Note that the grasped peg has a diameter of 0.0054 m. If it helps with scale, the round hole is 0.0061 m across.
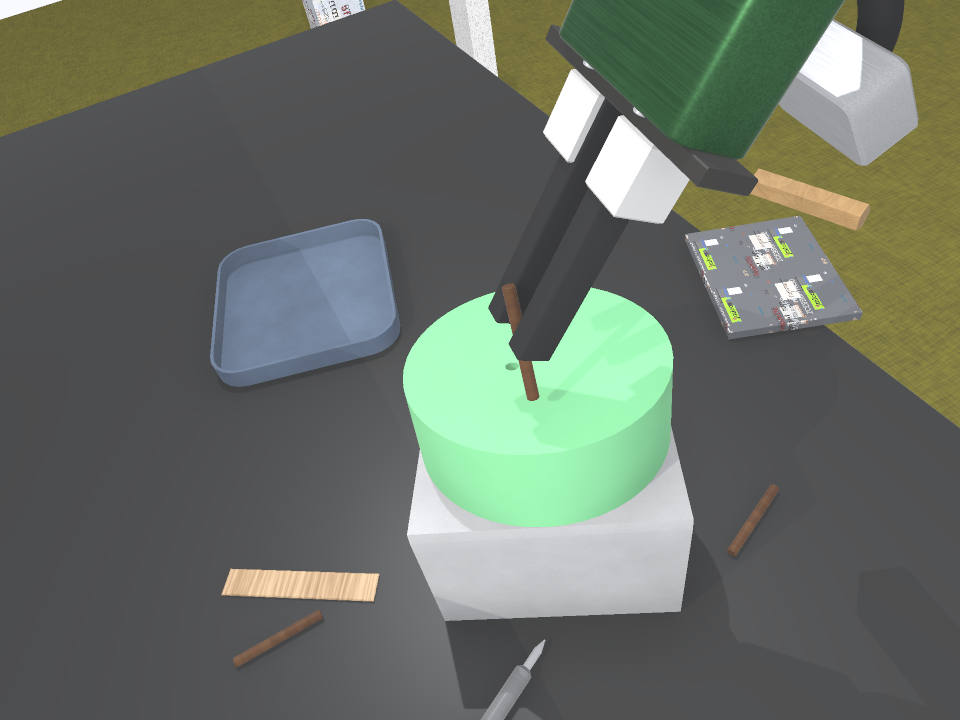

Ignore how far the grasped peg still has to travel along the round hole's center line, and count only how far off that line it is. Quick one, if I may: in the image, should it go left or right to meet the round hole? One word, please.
left
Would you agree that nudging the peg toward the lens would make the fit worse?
Yes
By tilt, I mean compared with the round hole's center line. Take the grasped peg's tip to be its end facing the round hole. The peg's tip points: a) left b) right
b
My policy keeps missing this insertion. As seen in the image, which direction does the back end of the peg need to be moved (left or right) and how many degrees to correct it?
Right, 4.4 degrees
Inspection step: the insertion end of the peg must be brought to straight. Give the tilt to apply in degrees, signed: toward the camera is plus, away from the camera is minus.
-12.4°
